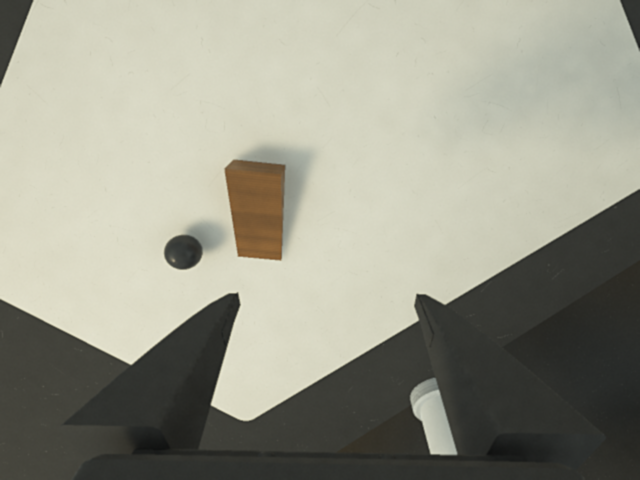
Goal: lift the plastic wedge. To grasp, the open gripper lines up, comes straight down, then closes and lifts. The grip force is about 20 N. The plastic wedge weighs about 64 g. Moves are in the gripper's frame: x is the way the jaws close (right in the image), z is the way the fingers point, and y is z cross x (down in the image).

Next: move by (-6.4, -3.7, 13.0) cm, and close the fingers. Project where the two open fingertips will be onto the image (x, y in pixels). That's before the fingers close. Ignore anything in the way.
(198, 164) and (308, 164)

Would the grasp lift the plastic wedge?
Yes.
